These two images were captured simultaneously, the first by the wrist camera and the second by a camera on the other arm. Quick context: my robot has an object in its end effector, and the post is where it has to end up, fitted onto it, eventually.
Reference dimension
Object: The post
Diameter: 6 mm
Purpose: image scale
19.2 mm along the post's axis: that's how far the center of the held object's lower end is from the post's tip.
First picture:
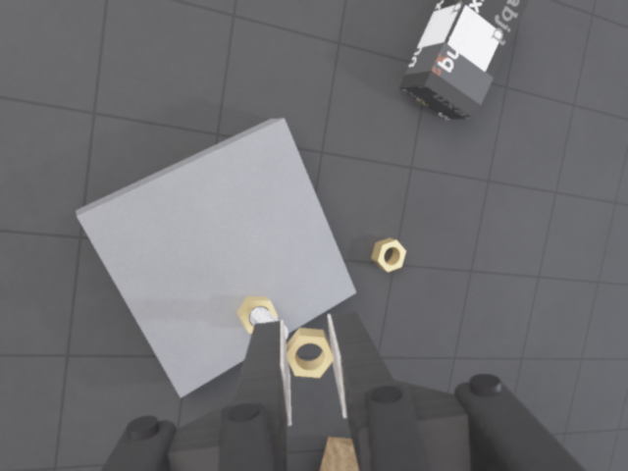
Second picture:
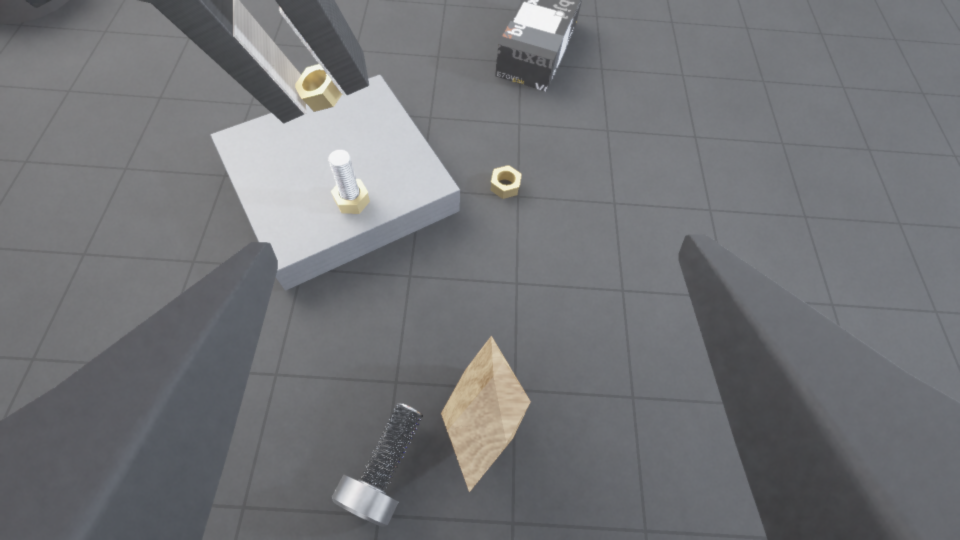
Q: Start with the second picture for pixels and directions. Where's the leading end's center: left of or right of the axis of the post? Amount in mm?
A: right, 1 mm

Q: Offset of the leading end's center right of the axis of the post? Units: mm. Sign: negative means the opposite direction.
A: 1

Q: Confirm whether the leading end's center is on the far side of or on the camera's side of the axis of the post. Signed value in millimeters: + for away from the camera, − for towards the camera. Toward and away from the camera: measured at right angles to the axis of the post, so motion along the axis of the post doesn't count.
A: 3
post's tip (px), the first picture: (278, 334)
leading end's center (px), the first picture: (308, 347)
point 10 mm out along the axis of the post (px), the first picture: (291, 347)
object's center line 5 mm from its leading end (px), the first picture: (309, 356)
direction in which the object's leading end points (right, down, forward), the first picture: [-0.05, -0.21, 0.98]
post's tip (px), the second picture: (339, 157)
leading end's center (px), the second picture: (326, 95)
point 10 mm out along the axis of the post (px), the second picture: (331, 131)
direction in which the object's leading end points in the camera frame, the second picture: [0.30, 0.38, 0.87]
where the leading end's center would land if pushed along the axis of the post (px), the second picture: (341, 148)
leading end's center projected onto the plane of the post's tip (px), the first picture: (280, 322)
